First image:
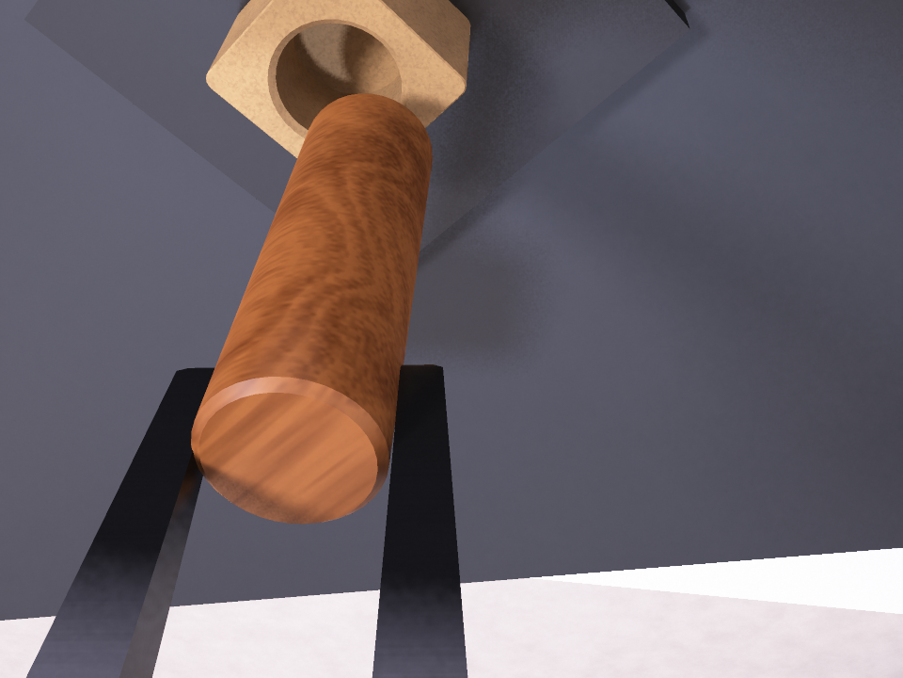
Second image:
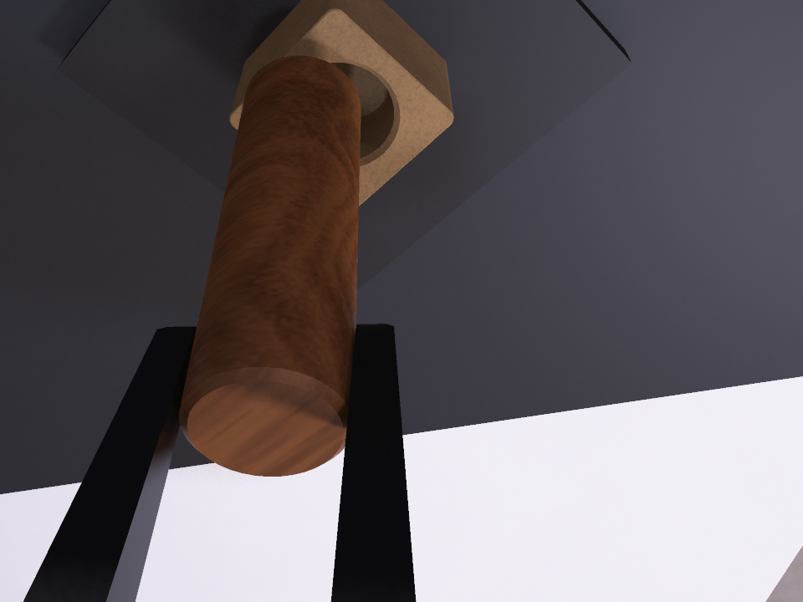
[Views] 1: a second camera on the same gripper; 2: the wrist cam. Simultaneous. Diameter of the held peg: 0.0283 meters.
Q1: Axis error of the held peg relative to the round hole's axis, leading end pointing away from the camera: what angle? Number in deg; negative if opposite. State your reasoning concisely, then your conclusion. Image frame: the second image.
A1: If it were straight, the held peg would be seen about 27° from end-on
It's seen about 32° from end-on
Its tail end leans 32 - 27 = 5° away from the camera, so its leading end points toward the camera
Final answer: -5

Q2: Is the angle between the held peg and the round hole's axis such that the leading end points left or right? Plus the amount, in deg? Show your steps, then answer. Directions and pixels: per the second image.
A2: Leading end at (303, 105)
50 mm back along its center line: (288, 236)
If it were straight, that would be at (286, 220)
The difference has a component of 3.8 px right
At about 5.0 px/mm, that's 3.8 / 5.0 = 0.8 mm
Its tail end leans asin(0.8 / 50) = 1° that way, so its leading end points left
Final answer: left, 1 degree

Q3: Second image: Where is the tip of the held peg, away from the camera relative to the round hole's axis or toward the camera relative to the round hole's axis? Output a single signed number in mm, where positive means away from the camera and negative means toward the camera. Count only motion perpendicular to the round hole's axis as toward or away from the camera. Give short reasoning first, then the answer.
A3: The second image: leading end at (303, 105), round hole at (339, 116)
The first image: leading end at (369, 151), round hole at (337, 87)
Let g be the gap along the axis, d the offset away from the second image's camera, and s the offset to the right in the second image
s ≈ -9.4 mm
In the second image it looks -1.9 mm out along the axis: 0.47 g + 0.88 d + 0.04 s = -1.9
In the first image it looks 11.0 mm out along the axis: 0.47 g - 0.87 d + 0.15 s = 11.0
Solving: g = 11.7 mm, d = -8.0 mm
Final answer: -8.0

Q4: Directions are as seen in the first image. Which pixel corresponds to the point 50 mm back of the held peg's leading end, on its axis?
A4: (338, 272)

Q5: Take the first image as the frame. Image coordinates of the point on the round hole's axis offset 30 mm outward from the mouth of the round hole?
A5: (318, 155)

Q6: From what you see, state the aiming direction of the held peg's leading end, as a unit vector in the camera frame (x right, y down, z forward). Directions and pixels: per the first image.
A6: [0.05, -0.59, 0.80]

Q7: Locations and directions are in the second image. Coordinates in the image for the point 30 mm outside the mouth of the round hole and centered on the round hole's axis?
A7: (334, 176)

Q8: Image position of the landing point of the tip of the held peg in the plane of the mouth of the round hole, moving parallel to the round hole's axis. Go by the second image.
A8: (306, 83)

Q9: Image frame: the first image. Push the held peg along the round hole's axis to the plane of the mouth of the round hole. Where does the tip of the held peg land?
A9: (375, 125)

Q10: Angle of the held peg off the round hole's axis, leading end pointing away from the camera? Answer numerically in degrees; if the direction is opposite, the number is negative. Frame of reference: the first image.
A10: +4

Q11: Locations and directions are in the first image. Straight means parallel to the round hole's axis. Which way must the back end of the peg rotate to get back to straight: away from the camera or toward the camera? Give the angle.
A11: Away from the camera, 4°
